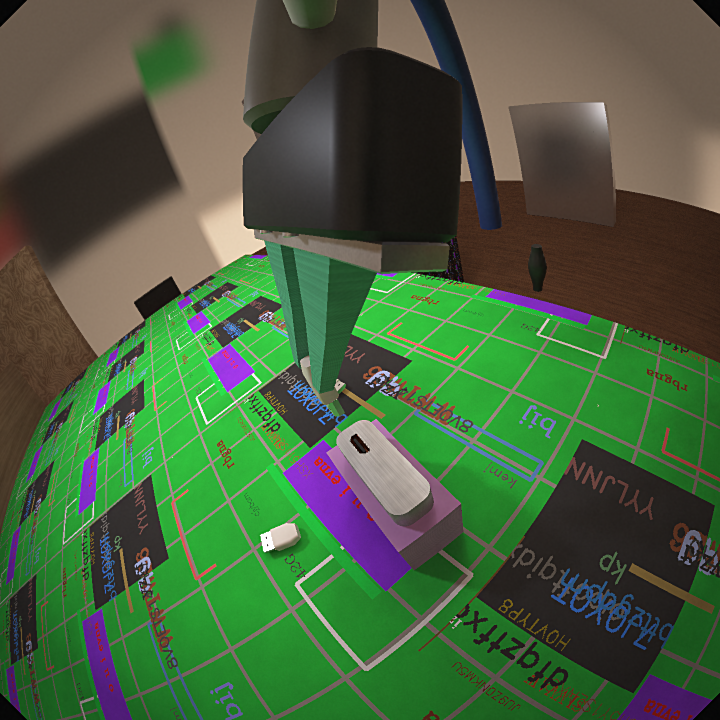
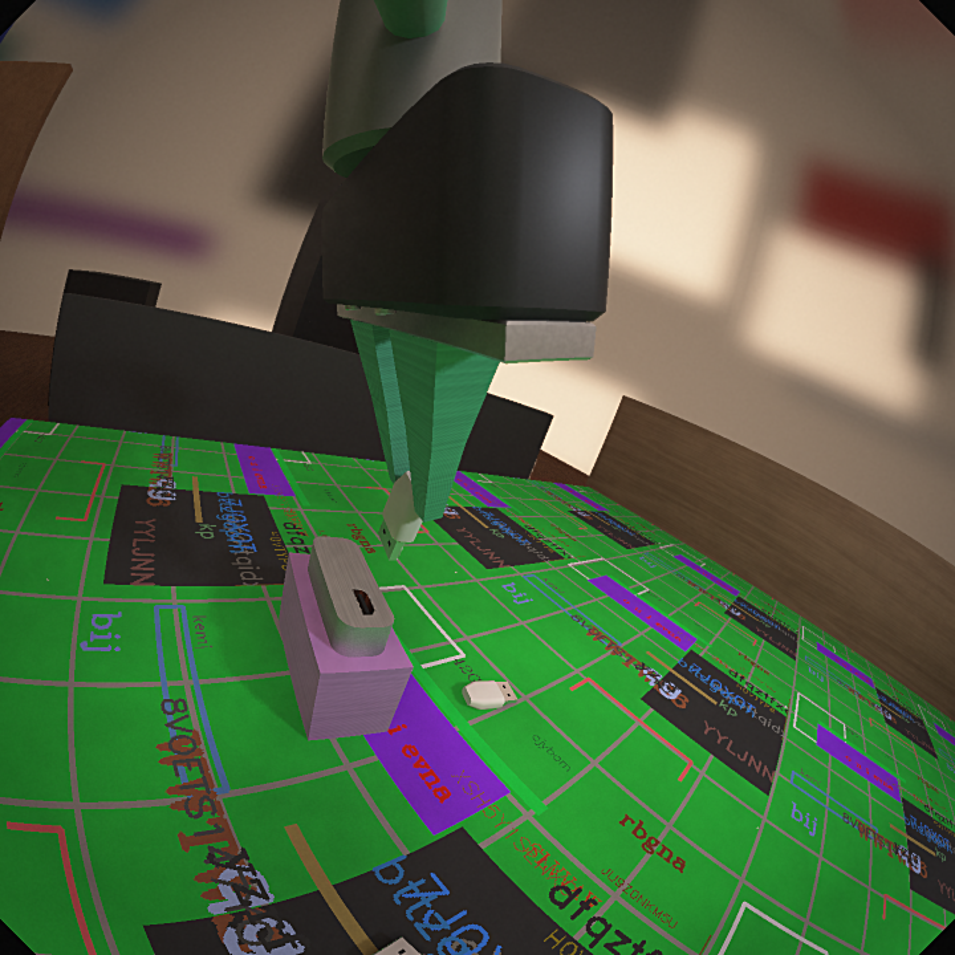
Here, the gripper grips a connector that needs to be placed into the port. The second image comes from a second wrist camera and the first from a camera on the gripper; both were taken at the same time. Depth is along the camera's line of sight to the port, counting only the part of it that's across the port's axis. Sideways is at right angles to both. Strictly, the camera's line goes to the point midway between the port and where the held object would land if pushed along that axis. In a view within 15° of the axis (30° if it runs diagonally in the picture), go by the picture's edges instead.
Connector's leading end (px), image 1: (335, 409)
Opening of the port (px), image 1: (358, 444)
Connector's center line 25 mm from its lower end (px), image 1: (310, 366)
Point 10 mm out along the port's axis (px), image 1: (352, 433)
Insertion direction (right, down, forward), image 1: [0.30, 0.75, 0.59]
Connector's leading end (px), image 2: (388, 547)
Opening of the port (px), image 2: (364, 601)
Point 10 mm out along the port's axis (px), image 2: (370, 581)
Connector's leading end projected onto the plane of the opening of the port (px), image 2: (370, 606)
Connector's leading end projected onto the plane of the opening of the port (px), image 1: (353, 442)
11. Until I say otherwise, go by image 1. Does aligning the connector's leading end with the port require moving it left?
No
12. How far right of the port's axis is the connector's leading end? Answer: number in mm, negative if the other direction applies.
-2.0
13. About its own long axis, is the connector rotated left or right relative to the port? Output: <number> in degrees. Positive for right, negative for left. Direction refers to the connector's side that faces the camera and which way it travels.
0
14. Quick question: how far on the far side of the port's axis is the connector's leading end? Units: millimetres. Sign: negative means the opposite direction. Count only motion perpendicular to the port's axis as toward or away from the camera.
2.7
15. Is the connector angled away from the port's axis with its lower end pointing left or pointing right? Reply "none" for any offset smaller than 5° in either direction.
none
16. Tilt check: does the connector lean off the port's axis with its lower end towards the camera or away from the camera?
Towards
